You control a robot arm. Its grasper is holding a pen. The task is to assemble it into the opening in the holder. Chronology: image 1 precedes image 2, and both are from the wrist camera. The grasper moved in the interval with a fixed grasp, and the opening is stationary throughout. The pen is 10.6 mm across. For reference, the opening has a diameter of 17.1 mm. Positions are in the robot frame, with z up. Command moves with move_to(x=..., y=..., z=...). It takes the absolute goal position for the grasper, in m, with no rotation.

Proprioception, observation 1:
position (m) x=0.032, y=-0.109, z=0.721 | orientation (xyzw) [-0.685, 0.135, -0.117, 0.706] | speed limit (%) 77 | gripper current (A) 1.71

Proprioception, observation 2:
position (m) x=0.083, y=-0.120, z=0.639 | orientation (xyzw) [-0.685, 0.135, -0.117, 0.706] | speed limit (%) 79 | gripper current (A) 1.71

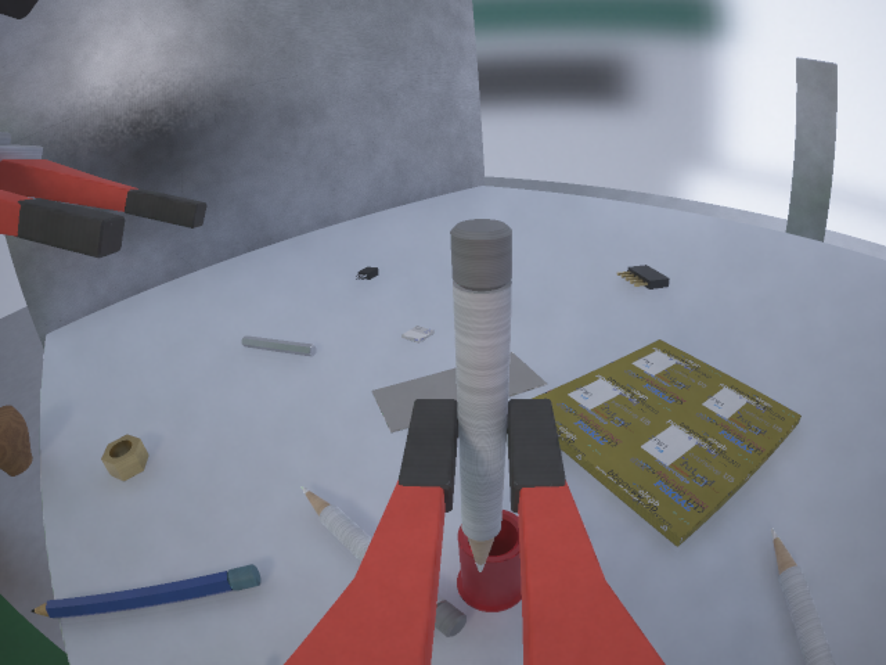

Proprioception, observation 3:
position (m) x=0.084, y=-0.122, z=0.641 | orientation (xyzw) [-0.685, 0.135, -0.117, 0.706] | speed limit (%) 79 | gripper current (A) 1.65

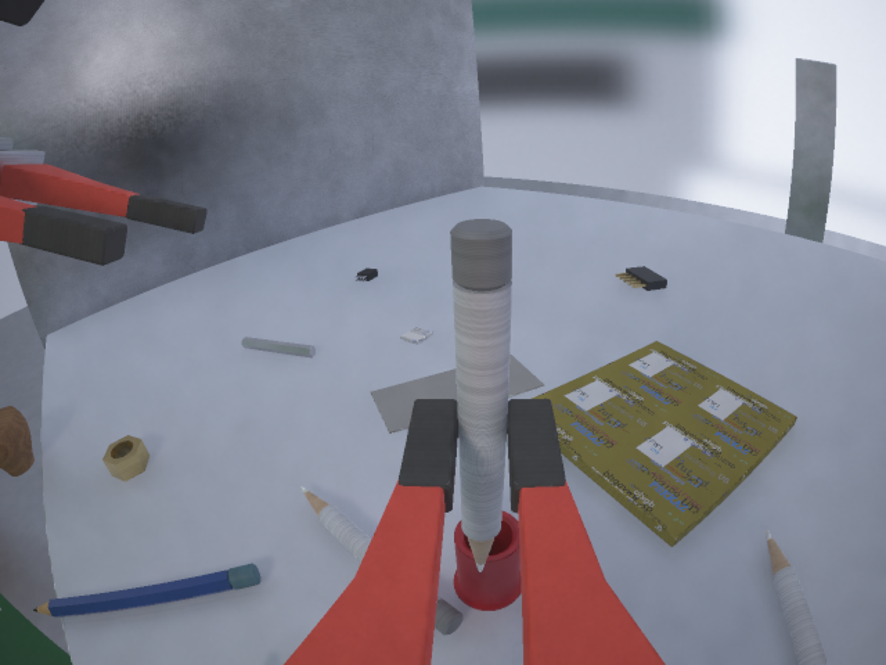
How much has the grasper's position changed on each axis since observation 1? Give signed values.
x=0.052, y=-0.013, z=-0.080

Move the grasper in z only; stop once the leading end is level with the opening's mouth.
move_to(x=0.084, y=-0.122, z=0.636)

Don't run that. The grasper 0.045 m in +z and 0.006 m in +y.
move_to(x=0.084, y=-0.116, z=0.686)
